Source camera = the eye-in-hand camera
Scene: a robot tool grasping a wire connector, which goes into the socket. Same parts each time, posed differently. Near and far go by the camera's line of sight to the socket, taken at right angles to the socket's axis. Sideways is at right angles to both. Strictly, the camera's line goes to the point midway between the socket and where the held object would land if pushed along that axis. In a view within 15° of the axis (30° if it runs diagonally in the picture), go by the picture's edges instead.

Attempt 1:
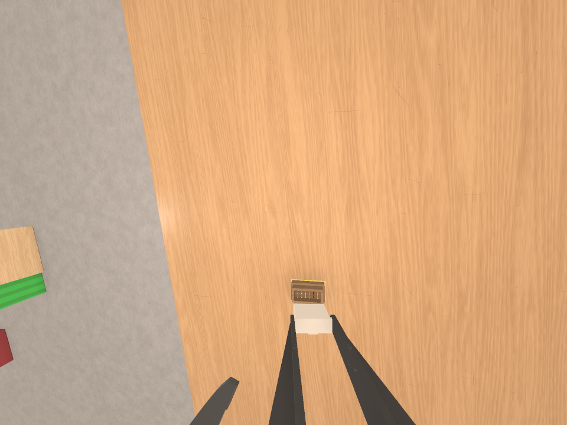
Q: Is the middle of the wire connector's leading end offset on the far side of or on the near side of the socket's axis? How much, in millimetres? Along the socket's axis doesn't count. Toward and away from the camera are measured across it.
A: Far side, 0.5 mm

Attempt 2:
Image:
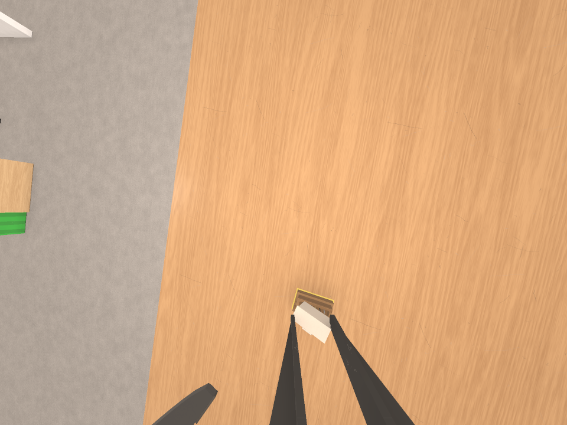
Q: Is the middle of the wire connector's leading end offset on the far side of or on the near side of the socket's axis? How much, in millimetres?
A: Far side, 0.8 mm

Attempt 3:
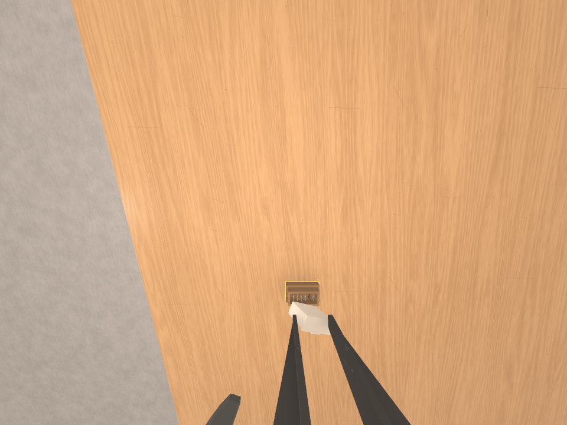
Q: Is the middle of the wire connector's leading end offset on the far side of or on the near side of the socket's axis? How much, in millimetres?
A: Near side, 4.3 mm

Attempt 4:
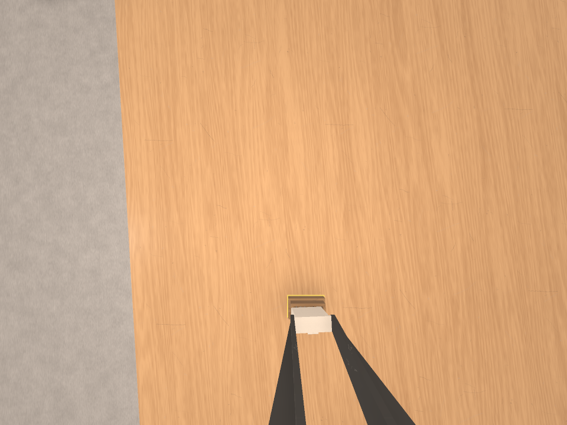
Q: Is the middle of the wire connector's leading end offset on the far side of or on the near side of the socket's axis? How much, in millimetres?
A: Near side, 1.9 mm

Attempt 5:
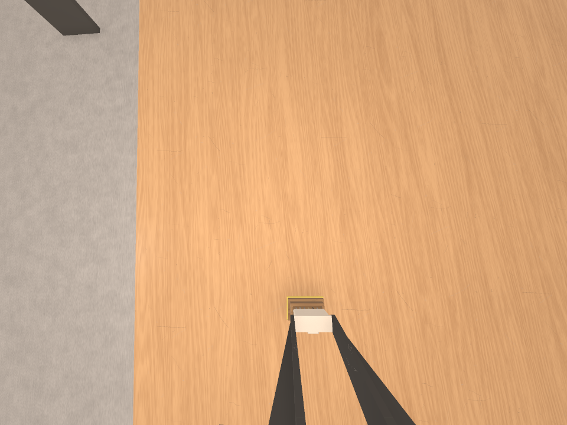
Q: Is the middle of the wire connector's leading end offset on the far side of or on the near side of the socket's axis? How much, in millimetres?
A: 0.0 mm

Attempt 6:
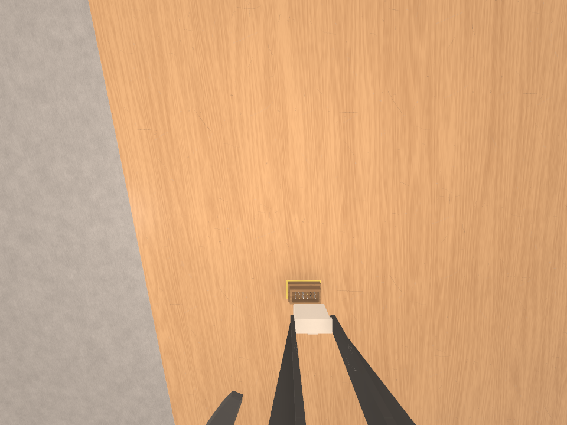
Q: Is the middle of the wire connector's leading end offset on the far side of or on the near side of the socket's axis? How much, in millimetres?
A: 0.0 mm

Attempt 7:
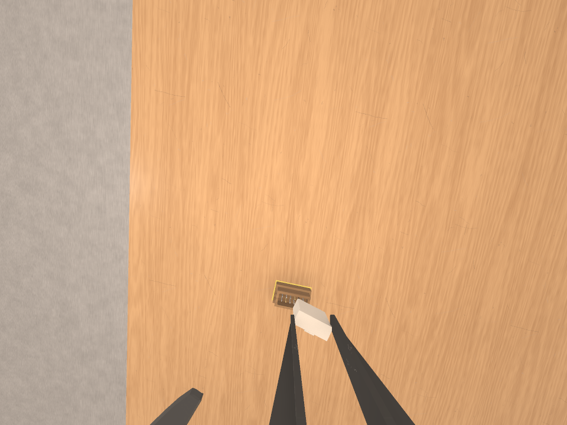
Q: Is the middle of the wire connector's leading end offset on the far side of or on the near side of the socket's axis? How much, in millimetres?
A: Far side, 5.6 mm

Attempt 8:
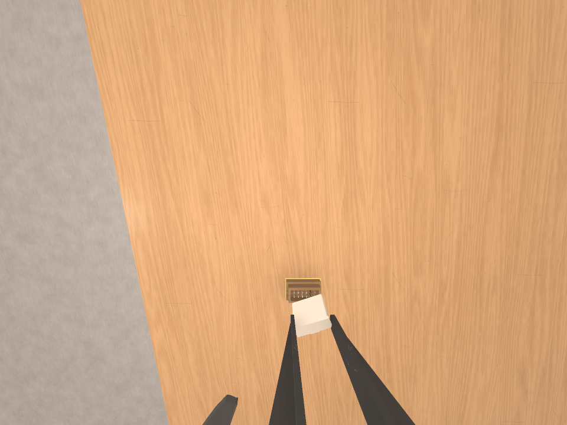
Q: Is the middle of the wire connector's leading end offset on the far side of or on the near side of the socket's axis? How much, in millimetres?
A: Near side, 1.6 mm
